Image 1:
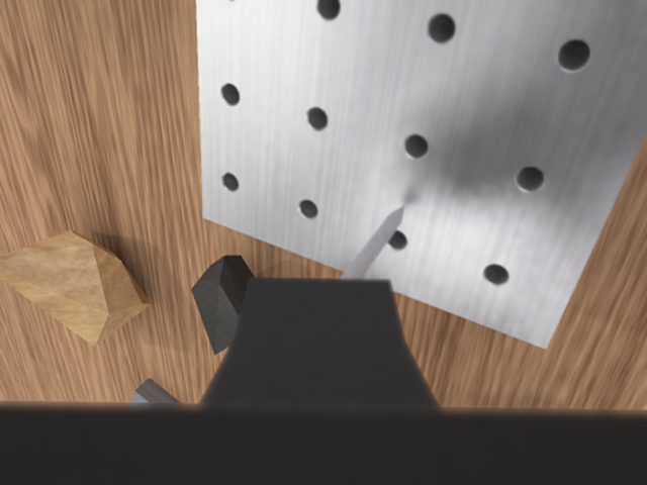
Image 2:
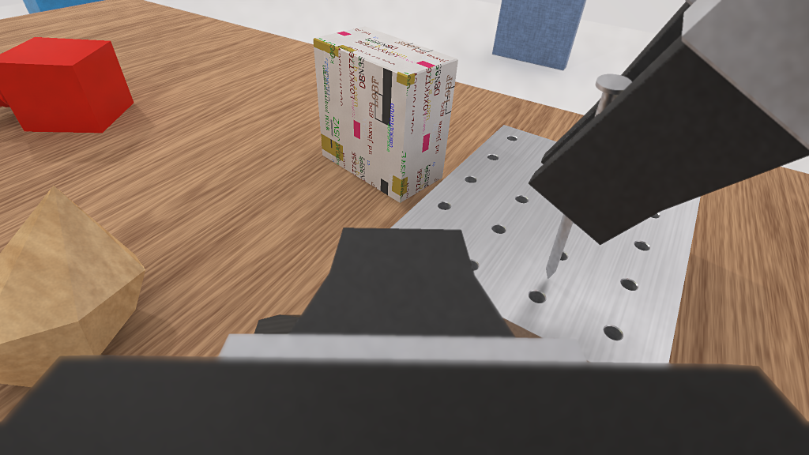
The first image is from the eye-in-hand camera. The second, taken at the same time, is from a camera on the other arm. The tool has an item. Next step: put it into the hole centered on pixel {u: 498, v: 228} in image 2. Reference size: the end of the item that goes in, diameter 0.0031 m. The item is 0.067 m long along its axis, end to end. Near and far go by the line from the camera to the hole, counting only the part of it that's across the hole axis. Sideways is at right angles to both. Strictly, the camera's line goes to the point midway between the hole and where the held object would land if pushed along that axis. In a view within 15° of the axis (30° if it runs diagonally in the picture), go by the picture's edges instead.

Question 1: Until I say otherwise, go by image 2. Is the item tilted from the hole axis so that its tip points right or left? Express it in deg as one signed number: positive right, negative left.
3

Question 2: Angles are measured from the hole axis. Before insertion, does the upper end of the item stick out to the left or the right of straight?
left

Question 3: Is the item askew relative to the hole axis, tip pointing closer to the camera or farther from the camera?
farther

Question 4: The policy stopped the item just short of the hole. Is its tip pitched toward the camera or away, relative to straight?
Its tip is pitched away from the camera.

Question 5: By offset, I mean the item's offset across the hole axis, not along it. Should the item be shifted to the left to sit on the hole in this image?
Yes

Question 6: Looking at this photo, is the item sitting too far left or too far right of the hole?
It's sitting too far right.

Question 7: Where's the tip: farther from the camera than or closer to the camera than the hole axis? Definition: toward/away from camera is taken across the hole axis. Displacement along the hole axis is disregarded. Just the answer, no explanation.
closer

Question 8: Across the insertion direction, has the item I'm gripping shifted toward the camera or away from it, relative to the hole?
It has shifted toward the camera.
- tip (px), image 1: (403, 207)
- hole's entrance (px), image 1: (316, 119)
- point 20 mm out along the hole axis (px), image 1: (267, 148)
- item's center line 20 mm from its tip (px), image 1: (363, 260)
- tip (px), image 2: (547, 278)
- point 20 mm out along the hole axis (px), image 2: (510, 182)
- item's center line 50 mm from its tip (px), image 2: (591, 148)
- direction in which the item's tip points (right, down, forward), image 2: [0.04, 0.69, 0.72]
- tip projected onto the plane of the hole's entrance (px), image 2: (547, 279)
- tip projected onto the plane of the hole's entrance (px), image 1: (404, 206)

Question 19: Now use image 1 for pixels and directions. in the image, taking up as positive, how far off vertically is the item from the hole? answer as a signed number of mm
-26.5 mm
